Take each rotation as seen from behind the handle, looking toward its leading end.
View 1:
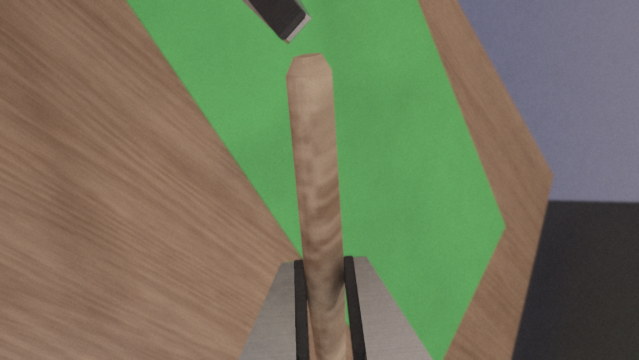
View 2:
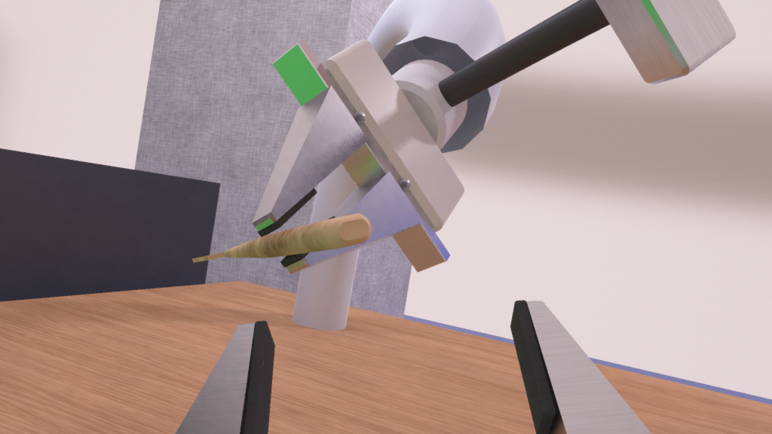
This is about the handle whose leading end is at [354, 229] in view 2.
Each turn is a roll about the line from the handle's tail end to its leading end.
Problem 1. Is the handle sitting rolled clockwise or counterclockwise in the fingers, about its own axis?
Counterclockwise

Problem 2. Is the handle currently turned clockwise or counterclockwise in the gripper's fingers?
Counterclockwise
